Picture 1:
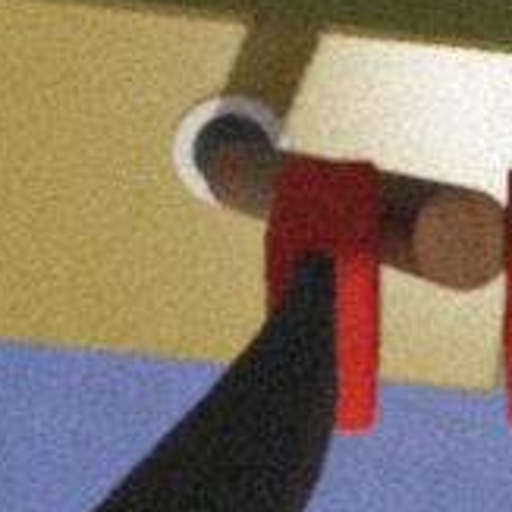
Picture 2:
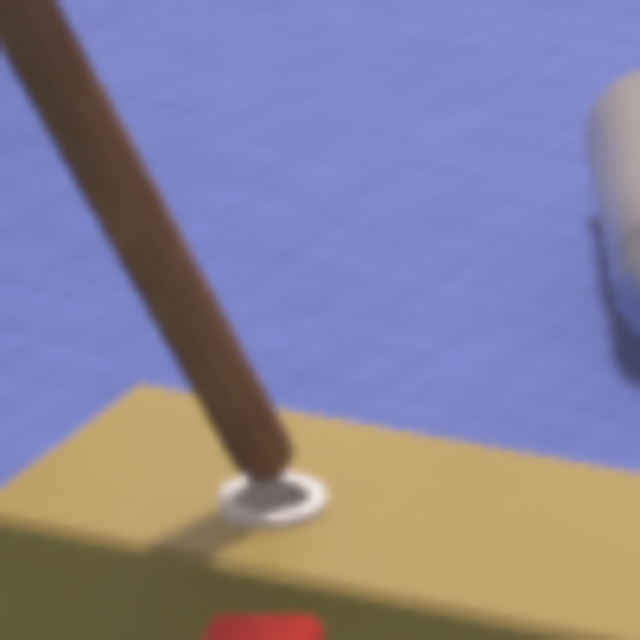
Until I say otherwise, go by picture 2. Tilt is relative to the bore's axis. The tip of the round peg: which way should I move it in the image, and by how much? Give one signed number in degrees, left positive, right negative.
22°

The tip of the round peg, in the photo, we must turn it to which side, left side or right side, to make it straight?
left

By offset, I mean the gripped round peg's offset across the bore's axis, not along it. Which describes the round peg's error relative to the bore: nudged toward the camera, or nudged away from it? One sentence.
It's nudged away from the camera.

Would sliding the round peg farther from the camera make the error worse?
Yes

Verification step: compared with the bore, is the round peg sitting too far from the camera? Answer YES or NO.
YES

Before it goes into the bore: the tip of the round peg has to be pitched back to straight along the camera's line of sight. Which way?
Toward the lens

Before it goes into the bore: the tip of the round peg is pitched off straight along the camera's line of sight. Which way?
Away from the lens
